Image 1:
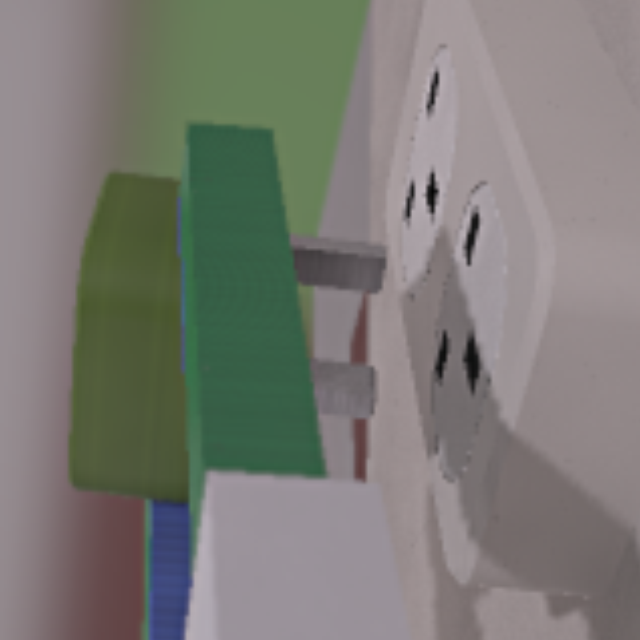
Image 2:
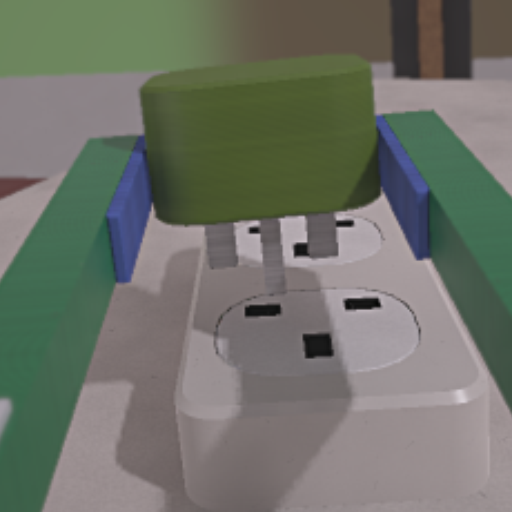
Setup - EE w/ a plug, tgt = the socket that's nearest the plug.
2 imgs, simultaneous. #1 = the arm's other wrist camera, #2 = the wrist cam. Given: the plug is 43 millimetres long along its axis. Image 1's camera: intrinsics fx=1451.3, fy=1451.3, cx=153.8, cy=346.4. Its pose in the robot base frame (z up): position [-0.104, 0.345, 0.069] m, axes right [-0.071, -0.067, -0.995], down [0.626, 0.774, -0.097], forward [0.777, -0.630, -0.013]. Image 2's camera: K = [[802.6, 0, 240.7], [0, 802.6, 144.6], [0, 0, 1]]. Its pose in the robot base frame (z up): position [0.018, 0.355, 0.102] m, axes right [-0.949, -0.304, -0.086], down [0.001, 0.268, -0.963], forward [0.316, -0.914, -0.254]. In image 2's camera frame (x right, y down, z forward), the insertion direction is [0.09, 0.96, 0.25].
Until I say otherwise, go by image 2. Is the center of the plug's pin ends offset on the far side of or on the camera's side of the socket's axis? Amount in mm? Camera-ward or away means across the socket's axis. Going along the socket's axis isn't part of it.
far side, 0.7 mm

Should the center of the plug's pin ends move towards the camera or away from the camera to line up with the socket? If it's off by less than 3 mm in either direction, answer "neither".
neither

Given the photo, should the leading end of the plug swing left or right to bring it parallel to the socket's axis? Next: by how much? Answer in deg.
left, 1°

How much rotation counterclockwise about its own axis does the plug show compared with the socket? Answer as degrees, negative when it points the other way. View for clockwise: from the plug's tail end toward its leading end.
+1

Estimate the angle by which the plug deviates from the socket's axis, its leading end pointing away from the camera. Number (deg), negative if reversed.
-4
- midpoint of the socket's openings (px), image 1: (464, 333)
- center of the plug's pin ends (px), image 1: (373, 364)
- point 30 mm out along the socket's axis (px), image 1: (261, 313)
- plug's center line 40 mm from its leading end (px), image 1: (109, 332)
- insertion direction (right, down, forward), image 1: [1.00, 0.10, 0.01]
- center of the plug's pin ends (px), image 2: (275, 275)
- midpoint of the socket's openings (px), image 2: (315, 327)
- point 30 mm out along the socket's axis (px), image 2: (306, 192)
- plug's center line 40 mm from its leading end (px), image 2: (255, 85)
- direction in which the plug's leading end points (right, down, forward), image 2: [0.10, 0.98, 0.18]
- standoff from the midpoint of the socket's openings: 12.0 mm
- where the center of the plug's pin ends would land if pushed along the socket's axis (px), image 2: (279, 328)
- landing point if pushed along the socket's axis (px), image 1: (453, 372)
